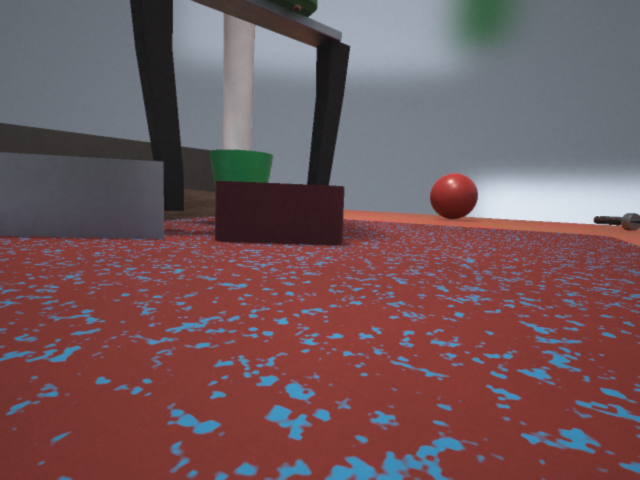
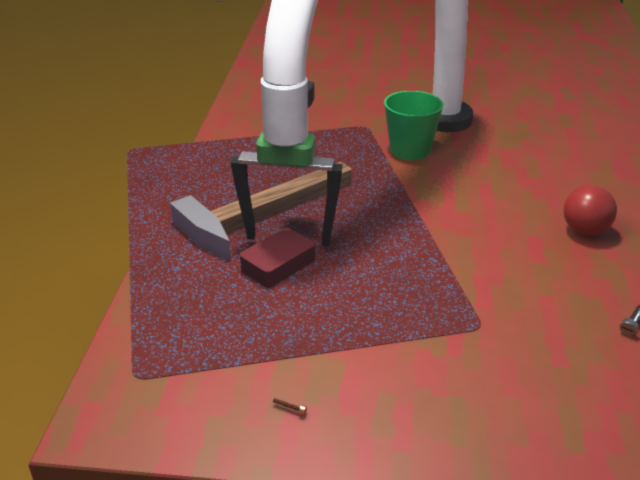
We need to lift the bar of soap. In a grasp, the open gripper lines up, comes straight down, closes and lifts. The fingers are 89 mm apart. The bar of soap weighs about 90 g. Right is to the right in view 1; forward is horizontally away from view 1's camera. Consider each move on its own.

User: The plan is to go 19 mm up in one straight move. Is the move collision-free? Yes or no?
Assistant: Yes

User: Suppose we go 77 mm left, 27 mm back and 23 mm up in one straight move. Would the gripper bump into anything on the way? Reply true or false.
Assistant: true

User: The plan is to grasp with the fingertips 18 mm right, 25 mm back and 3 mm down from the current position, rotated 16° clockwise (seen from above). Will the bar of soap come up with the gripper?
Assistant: Yes

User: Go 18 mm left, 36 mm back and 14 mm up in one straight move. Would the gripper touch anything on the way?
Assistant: Yes.

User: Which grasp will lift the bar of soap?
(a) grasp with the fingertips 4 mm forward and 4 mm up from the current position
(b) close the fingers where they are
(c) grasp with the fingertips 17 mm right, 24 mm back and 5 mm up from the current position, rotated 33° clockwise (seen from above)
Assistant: (c)

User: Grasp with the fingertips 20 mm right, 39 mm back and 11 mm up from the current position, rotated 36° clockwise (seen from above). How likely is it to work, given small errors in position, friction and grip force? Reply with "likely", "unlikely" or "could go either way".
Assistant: likely
